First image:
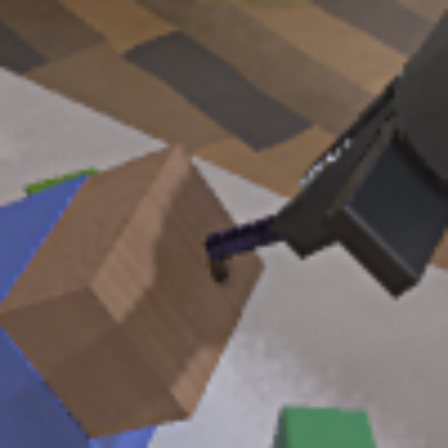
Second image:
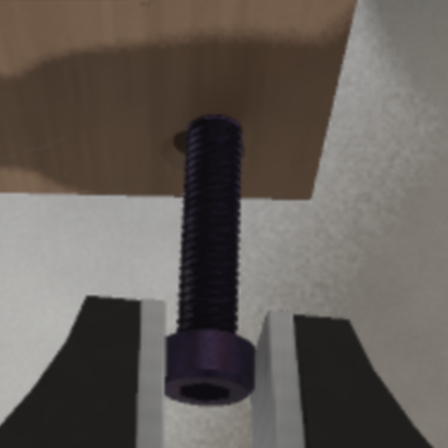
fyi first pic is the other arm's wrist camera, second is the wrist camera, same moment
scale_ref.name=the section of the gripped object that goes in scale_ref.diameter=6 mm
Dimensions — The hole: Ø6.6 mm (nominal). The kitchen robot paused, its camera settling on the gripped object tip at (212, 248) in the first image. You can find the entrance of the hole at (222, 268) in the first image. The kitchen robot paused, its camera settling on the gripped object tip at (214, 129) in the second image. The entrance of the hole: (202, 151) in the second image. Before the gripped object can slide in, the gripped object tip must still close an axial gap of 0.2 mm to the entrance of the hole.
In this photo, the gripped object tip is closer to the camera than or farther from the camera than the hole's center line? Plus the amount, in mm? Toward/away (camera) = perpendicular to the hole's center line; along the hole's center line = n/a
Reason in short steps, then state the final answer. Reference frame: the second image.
The second image: tip at (214, 129), hole at (202, 151)
The first image: tip at (212, 248), hole at (222, 268)
Let g be the gap along the axis, d the offset away from the second image's camera, and s the offset to the right in the second image
s ≈ 1.1 mm
In the second image it looks -2.4 mm out along the axis: 0.84 g + 0.54 d = -2.4
In the first image it looks -4.6 mm across the axis (down is positive): 0.86 d - 0.52 s = -4.6
Solving: g = 0.2 mm, d = -4.7 mm
=> Closer, 4.7 mm
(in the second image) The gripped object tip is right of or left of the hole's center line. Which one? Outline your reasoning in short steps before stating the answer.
Tip at (214, 129), hole at (202, 151)
Gap along the axis ≈ 0.2 mm
Pushed straight in, it lands at (214, 127)
Its miss has a component of 10.7 px right
Scale that way ≈ 9.39 px/mm
Offset = 10.7 / 9.39 = 1.1 mm
=> Right
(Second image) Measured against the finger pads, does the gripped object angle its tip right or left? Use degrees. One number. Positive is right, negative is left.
0
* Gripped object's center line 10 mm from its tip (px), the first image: (251, 236)
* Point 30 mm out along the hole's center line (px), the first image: (342, 232)
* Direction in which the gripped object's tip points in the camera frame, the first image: [-0.73, 0.26, 0.63]
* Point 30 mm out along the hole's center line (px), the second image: (191, 410)
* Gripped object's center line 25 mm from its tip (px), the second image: (206, 347)
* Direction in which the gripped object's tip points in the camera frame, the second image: [0.11, -0.91, 0.40]
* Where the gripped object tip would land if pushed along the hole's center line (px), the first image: (212, 248)
